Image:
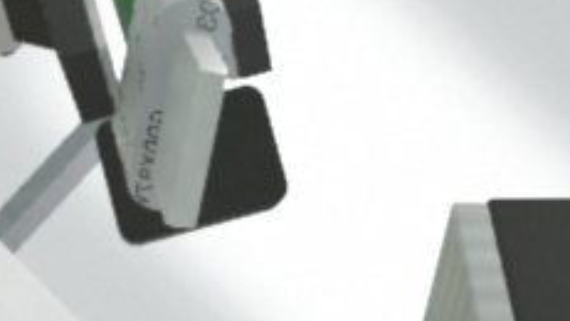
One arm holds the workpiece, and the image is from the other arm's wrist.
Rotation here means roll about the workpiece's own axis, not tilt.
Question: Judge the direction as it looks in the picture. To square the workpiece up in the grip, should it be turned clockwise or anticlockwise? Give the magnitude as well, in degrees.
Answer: Anticlockwise, 25.3°
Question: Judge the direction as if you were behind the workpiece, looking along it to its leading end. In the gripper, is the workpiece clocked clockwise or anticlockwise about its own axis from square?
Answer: Anticlockwise
